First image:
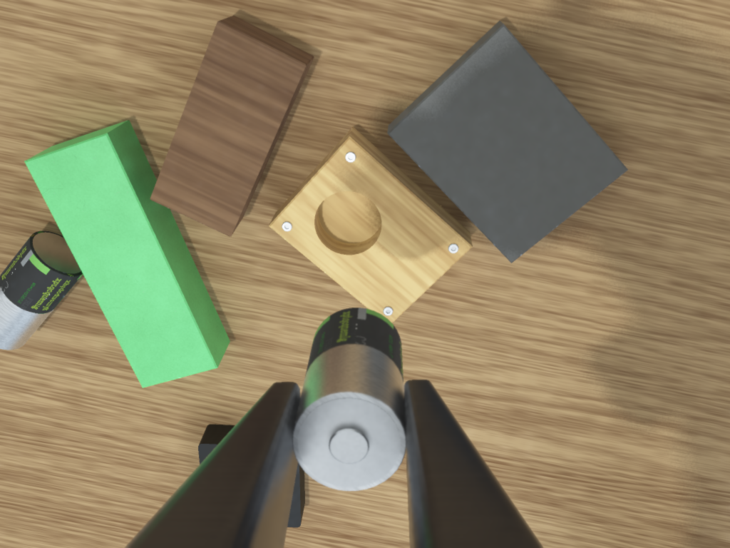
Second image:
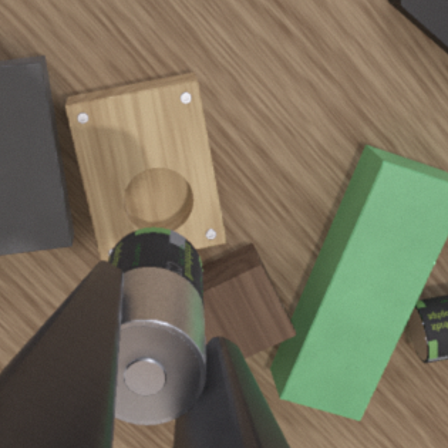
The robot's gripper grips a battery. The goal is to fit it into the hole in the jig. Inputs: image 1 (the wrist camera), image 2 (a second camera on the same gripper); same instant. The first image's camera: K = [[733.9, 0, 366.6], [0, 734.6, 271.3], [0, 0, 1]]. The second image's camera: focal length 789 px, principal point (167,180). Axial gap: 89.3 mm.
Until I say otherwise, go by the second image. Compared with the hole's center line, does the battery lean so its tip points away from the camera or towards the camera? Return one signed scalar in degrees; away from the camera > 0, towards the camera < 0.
-2
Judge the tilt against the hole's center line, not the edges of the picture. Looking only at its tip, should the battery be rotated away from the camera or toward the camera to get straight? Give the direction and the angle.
Away from the camera, 2°
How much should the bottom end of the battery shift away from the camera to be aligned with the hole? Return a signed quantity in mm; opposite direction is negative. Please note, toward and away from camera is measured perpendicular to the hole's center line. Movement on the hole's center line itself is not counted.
11
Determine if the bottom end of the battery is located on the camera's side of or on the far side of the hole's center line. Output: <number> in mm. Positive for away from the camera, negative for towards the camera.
-11
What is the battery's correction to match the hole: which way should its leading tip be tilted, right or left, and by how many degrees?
Left, 4 degrees
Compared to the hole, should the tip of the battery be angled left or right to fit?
Left.
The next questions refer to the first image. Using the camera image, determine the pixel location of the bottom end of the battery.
(357,348)
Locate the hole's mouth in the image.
(347,223)
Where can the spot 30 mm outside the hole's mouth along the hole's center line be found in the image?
(341,252)
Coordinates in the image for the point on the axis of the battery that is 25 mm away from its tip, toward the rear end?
(353,390)
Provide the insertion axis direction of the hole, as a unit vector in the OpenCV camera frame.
[0.06, -0.40, 0.91]
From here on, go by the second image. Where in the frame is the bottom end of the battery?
(154,270)
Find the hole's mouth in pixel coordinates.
(158,201)
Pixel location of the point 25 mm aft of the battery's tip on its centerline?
(150,316)
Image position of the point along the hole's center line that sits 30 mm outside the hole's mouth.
(161,229)
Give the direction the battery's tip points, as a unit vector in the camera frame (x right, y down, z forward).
[0.02, -0.33, 0.94]
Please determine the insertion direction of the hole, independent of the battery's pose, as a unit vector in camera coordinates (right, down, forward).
[-0.05, -0.30, 0.95]
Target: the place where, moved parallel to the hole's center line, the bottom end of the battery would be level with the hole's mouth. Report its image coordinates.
(146,174)
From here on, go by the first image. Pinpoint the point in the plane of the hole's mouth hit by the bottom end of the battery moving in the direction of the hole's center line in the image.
(372,237)
